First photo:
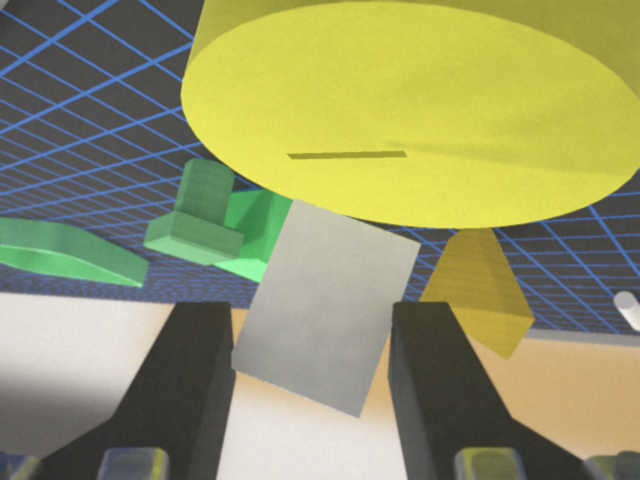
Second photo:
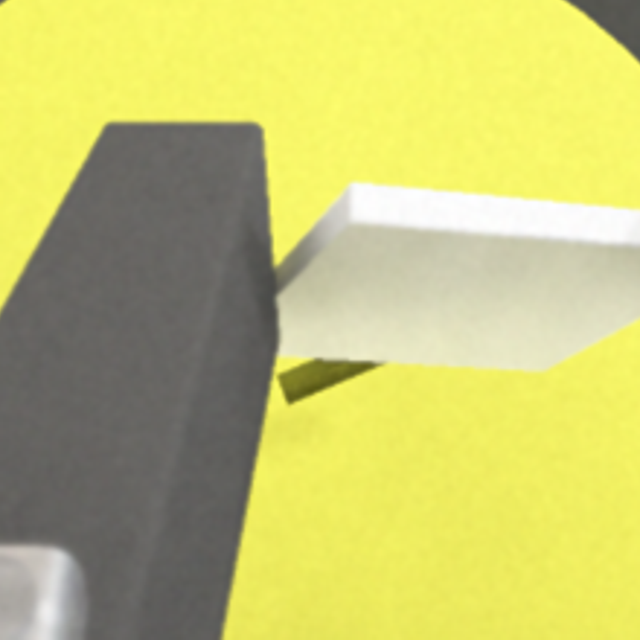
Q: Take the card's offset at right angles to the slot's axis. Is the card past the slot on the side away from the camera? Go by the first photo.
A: No
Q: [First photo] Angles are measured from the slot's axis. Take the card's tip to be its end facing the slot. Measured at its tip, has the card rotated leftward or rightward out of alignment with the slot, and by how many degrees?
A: Rightward, 10.6°
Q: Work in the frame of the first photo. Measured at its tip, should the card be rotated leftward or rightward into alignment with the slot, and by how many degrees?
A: Leftward, 10.6°
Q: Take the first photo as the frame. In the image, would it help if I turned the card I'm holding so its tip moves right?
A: No
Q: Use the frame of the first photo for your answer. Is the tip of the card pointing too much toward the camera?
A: Yes
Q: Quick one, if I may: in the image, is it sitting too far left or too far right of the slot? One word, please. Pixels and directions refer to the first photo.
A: right
